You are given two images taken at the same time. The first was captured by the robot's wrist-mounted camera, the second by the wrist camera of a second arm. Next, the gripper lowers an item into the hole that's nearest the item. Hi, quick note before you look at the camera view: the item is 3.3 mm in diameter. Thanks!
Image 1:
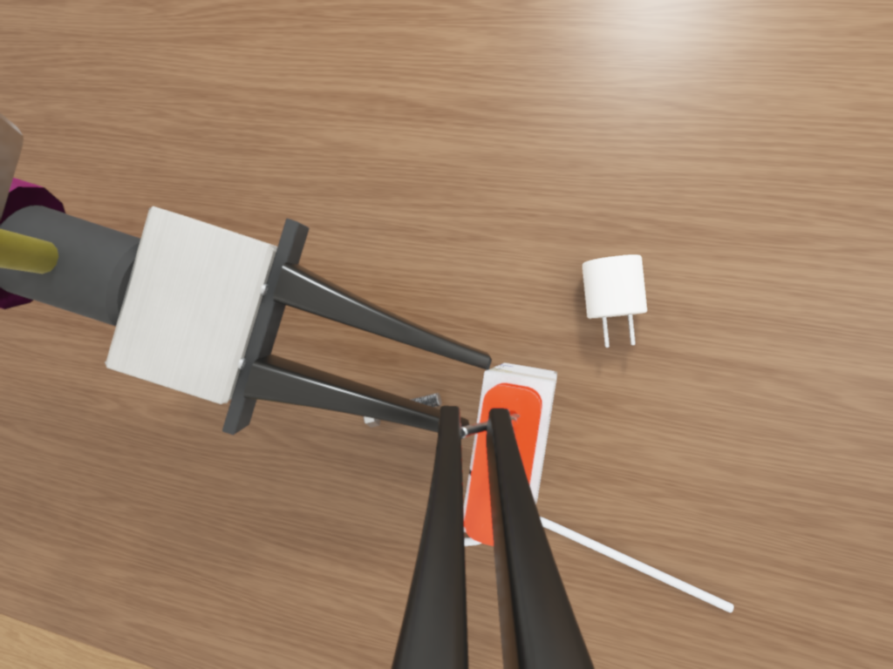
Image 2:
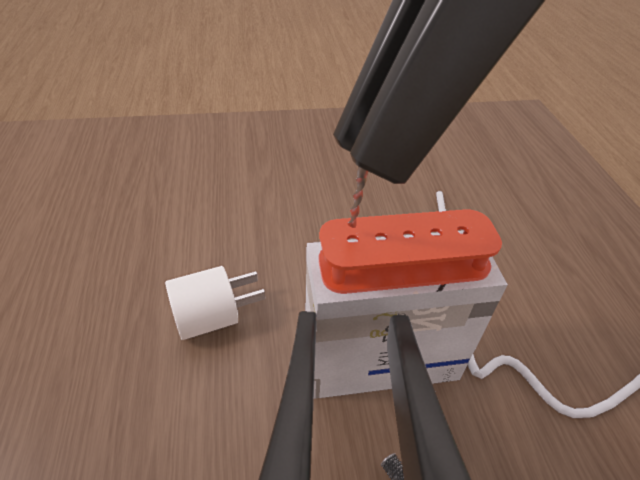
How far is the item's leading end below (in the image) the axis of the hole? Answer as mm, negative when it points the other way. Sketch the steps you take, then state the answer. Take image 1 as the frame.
Leading end at (517, 417), hole at (512, 415)
Gap along the axis ≈ 4.4 mm
Pushed straight in, it lands at (518, 415)
Its miss has a component of 0.3 px up in the image
Scale that way ≈ 2.49 px/mm
Offset = 0.3 / 2.49 = 0.1 mm
So: -0.1

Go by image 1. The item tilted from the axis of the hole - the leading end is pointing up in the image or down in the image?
Down

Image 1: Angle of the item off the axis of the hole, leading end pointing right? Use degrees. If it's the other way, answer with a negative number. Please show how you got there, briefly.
Leading end at (517, 417)
50 mm back along its center line: (462, 432)
If it were straight, that would be at (500, 443)
The difference has a component of 38.7 px left
At about 3.27 px/mm, that's 38.7 / 3.27 = 11.8 mm
Its back end leans asin(11.8 / 50) = 14° that way, so its leading end points right
So: 14
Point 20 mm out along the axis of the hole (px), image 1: (506, 424)
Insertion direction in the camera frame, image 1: [0.23, 0.00, 0.97]
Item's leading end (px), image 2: (351, 225)
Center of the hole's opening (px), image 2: (353, 239)
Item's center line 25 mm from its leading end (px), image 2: (360, 181)
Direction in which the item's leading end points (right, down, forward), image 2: [-0.07, 0.50, 0.86]
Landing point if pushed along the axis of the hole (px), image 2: (350, 234)

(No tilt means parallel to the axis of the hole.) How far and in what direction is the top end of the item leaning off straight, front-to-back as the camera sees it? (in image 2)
14° toward the camera

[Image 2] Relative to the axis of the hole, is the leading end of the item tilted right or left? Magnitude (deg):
Left, 3 degrees

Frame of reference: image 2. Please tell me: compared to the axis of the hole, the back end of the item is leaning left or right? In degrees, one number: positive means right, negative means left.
3
